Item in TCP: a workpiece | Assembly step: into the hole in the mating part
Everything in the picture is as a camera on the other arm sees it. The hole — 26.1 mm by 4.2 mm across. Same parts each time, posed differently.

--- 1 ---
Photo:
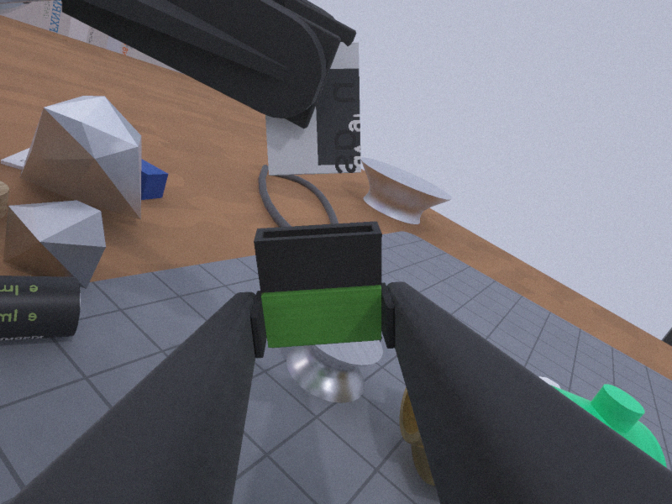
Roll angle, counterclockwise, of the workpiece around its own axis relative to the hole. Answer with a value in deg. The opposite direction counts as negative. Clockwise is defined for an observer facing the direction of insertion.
1.4
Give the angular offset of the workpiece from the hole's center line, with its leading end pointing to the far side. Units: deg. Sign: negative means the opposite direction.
-15.0
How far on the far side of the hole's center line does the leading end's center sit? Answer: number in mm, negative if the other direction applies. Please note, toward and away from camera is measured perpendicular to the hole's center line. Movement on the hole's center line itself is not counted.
16
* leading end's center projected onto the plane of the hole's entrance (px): [317, 207]

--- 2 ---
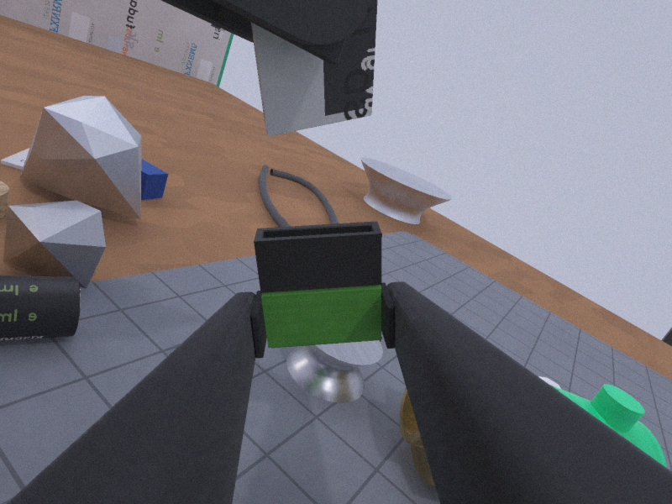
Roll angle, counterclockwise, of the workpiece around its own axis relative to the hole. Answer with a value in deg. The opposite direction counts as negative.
17.3
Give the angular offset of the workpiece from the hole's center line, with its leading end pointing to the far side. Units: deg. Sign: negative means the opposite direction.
18.7
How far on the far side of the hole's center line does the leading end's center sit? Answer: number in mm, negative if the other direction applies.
3
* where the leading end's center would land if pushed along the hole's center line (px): [325, 225]

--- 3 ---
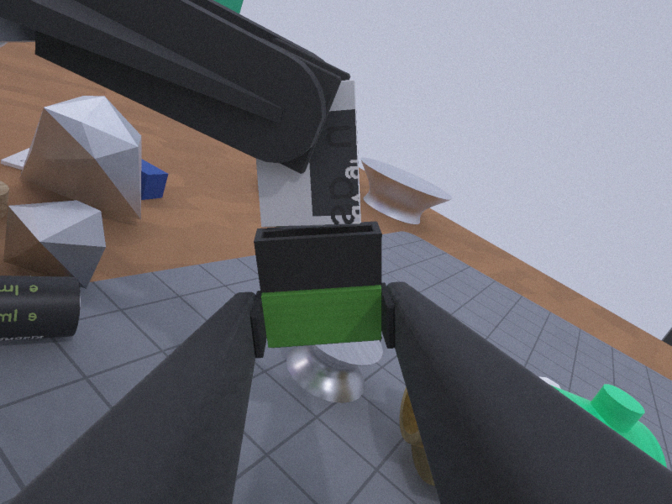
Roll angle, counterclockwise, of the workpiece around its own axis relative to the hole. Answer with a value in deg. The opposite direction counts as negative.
-12.3
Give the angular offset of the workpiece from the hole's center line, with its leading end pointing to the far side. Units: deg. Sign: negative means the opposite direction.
-16.7
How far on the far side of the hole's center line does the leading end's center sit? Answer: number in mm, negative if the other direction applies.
1
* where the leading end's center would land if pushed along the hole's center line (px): [311, 229]

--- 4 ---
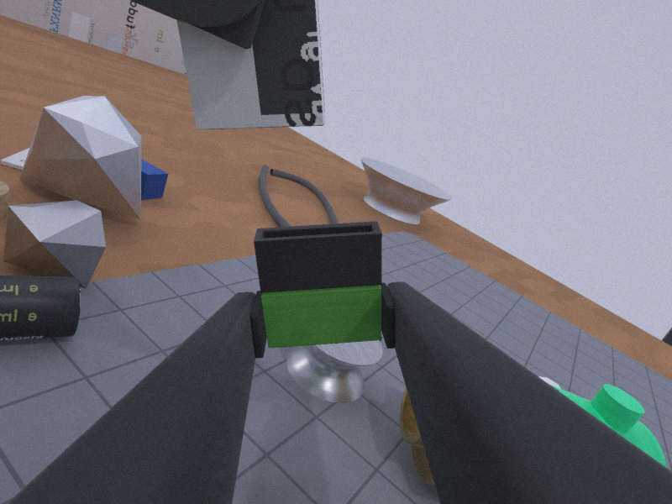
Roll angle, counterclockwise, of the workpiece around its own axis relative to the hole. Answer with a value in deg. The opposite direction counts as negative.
-14.0
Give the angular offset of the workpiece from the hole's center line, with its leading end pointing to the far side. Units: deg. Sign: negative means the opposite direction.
-2.4
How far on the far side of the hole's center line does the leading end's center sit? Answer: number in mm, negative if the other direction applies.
-13
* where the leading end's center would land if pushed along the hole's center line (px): [275, 258]

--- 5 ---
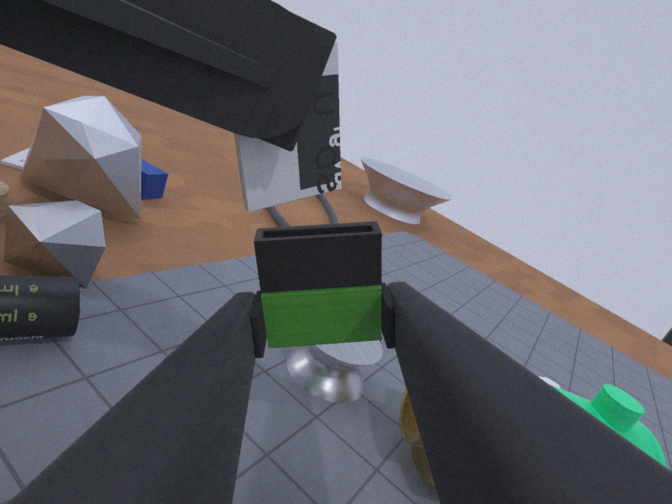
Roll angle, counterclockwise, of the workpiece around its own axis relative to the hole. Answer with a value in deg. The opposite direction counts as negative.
30.1
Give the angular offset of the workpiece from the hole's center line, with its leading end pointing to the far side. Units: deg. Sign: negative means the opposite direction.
2.1
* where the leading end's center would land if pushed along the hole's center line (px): [298, 232]

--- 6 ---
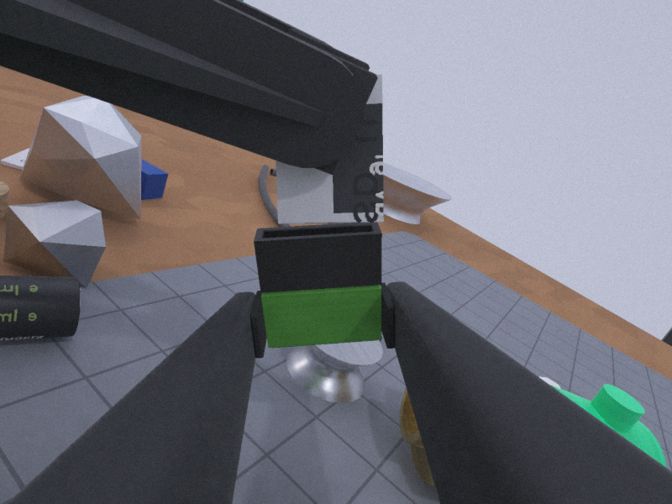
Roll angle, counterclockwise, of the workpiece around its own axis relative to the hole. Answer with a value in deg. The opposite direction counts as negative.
-9.1
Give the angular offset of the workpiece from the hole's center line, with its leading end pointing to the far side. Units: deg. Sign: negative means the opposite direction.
-20.4
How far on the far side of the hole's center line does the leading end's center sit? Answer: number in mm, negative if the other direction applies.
-4
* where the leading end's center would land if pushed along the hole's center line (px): [331, 236]

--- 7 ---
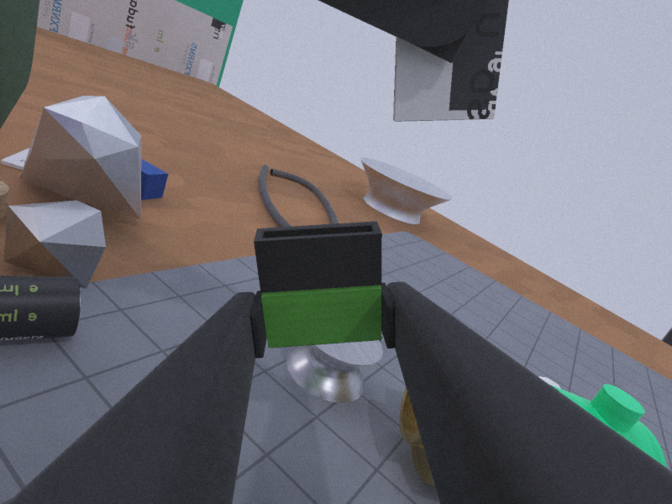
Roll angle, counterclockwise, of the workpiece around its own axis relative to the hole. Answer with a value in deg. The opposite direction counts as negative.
0.3
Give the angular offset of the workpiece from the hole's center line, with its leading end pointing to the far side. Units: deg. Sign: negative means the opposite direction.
-2.6
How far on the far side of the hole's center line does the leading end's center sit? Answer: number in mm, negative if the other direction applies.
15
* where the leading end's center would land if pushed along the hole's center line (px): [437, 207]

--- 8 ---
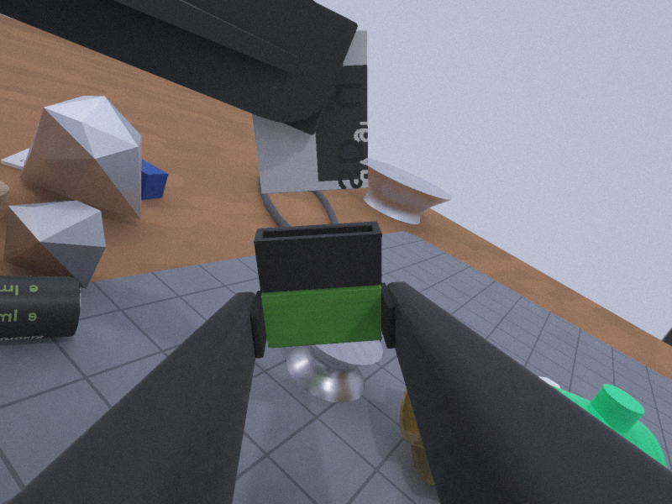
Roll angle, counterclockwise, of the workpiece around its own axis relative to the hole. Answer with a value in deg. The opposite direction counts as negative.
0.0
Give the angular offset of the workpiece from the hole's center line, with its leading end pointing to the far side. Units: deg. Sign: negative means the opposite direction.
0.0
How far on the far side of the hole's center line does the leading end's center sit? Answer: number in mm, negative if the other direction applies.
0
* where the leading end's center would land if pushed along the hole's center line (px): [317, 230]
